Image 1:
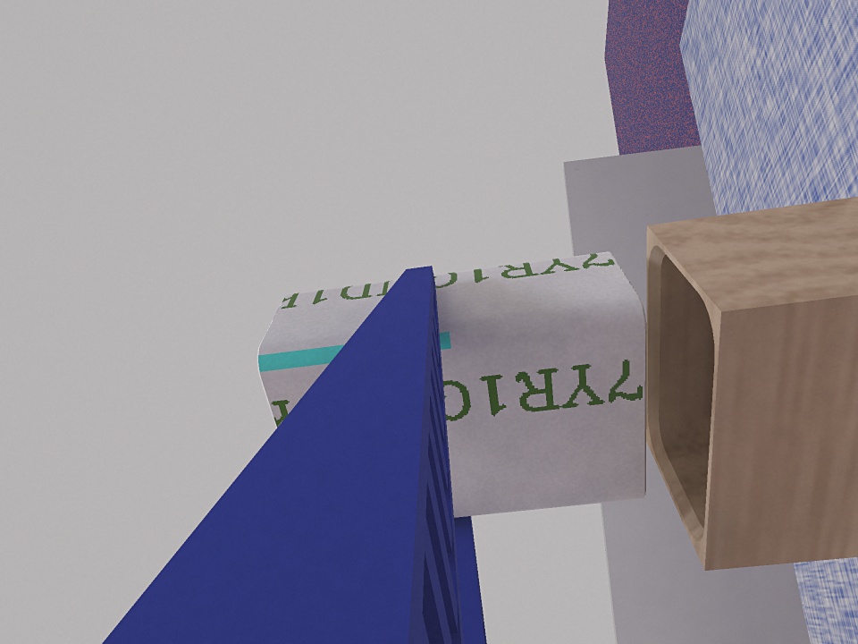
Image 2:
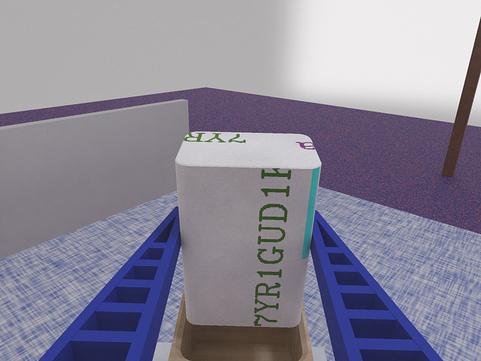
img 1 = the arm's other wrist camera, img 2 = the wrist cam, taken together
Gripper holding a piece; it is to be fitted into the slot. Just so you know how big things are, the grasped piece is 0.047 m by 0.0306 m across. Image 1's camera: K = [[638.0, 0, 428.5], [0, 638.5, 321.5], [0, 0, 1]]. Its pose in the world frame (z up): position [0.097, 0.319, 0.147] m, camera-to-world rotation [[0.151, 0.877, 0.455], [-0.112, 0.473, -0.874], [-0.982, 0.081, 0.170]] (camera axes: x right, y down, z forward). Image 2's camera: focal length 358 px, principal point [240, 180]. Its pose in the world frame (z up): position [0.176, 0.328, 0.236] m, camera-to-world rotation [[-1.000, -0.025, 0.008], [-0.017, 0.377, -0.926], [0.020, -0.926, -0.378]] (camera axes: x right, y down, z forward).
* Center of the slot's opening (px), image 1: [674, 391]
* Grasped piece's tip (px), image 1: [626, 373]
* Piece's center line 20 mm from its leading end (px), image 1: [531, 385]
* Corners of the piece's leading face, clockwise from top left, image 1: [607, 244], [647, 307], [646, 509], [611, 420]
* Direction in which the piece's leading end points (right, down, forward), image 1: [0.99, -0.13, -0.09]
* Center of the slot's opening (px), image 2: [241, 324]
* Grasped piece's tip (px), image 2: [243, 298]
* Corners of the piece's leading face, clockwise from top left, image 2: [194, 272], [293, 275], [301, 328], [184, 325]
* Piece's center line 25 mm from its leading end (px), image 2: [244, 252]
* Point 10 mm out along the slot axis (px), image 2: [242, 307]
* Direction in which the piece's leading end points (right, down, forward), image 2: [-0.02, 0.89, 0.46]
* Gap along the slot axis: 7.6 mm
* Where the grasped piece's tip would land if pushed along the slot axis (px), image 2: [243, 310]
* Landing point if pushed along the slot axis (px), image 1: [663, 369]

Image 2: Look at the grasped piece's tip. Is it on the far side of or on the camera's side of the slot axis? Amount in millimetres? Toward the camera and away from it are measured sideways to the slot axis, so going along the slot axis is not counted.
7.5 mm to the far side

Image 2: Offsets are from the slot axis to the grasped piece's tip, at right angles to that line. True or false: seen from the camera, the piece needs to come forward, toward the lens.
True

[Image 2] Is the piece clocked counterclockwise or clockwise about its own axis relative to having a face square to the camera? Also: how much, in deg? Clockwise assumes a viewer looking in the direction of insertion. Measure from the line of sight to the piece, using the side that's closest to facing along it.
1 degree counterclockwise
